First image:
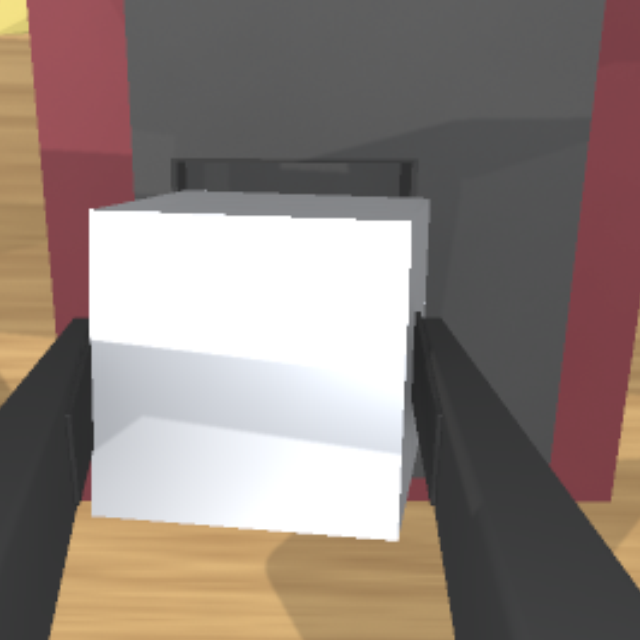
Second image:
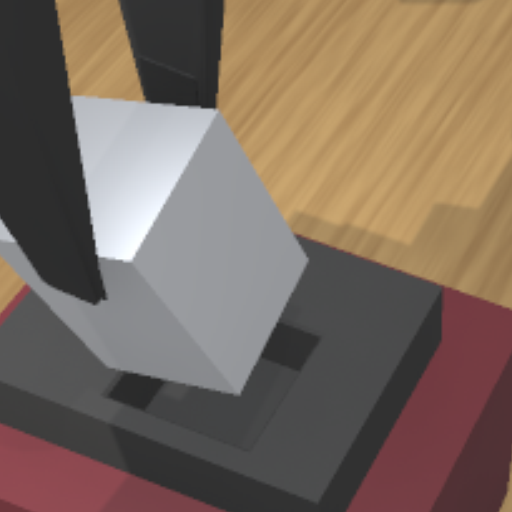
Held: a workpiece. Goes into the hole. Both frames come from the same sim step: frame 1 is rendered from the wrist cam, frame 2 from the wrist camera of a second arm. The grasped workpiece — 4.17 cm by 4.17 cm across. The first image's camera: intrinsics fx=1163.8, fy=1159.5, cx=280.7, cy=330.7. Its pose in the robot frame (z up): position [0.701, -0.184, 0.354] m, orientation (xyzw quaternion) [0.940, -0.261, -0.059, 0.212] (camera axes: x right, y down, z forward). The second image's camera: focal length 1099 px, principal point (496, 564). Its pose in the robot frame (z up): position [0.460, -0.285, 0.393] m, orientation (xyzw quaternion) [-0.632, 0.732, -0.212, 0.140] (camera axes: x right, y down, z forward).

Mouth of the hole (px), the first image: (293, 273)
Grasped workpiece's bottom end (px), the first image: (302, 316)
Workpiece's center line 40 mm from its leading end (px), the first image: (257, 361)
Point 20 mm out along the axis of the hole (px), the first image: (294, 318)
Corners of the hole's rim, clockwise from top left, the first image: (176, 163), (412, 164), (401, 374), (183, 373)
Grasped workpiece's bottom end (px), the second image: (207, 313)
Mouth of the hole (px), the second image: (215, 363)
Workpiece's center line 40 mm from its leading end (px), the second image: (123, 204)
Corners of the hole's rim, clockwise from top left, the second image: (186, 285), (320, 334), (248, 448), (105, 394)
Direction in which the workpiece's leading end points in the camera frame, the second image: [0.25, 0.42, 0.87]
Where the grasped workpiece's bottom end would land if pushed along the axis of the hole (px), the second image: (219, 360)
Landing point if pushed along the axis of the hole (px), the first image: (300, 274)

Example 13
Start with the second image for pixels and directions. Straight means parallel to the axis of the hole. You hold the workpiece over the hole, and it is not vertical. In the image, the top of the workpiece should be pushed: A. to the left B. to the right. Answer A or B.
B

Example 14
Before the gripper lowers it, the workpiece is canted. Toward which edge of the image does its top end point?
Left

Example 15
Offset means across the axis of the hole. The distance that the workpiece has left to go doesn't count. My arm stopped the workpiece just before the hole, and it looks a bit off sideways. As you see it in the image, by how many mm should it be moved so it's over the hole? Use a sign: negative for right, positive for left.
+1.0 mm

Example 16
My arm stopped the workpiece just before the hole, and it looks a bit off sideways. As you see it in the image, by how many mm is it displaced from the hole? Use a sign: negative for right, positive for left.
-1.0 mm

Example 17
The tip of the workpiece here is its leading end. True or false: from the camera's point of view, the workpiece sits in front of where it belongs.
False
